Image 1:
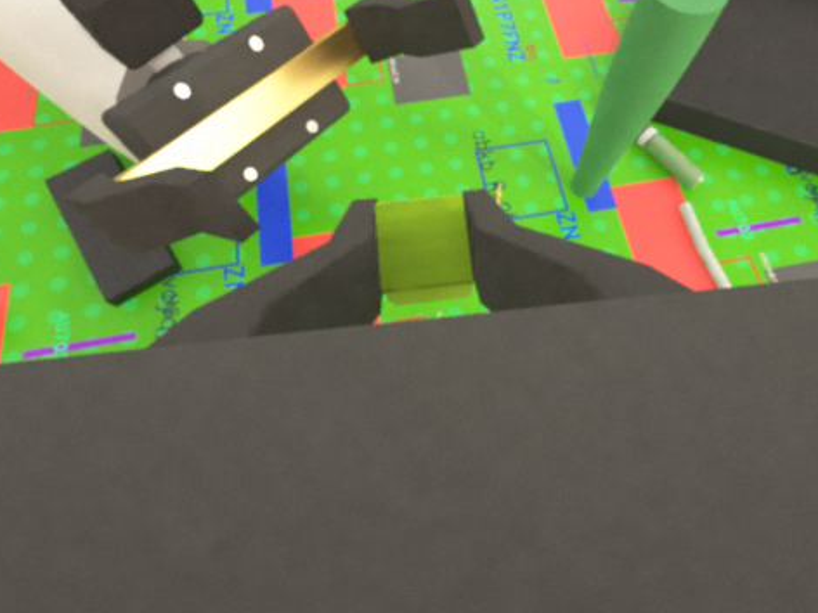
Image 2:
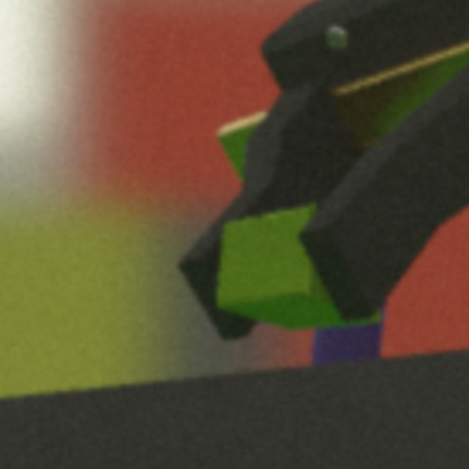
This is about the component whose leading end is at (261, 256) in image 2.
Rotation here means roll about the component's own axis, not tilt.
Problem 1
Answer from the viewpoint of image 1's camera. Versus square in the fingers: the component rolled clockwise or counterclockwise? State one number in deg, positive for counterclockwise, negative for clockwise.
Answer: 3
